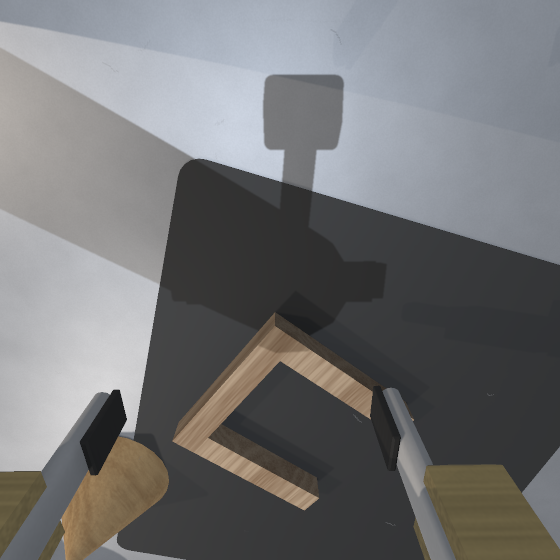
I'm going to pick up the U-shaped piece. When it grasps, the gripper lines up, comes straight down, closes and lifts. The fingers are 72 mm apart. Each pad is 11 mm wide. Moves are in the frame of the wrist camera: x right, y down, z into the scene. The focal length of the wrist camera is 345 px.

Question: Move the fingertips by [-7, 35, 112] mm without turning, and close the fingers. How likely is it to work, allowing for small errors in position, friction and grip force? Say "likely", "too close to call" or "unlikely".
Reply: likely

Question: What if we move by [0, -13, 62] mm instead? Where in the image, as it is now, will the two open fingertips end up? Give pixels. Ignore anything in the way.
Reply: [183, 329] and [336, 327]

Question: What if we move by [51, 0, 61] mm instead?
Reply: [292, 357] and [445, 355]
